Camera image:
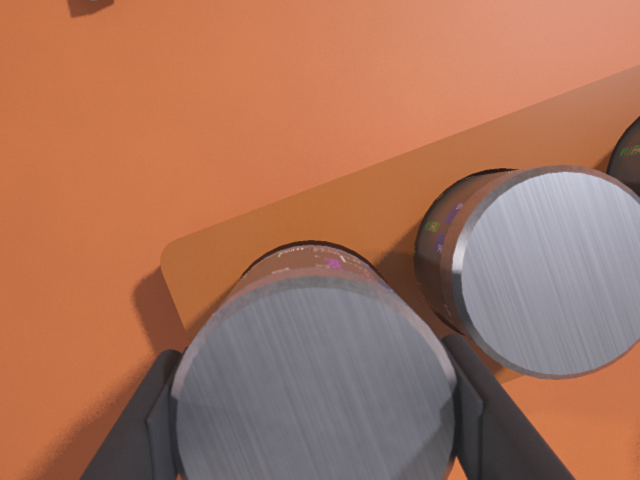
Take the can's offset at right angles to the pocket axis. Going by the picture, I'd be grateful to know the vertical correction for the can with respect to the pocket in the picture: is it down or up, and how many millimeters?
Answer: Down, 0.9 mm

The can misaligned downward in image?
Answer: No

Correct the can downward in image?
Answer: Yes
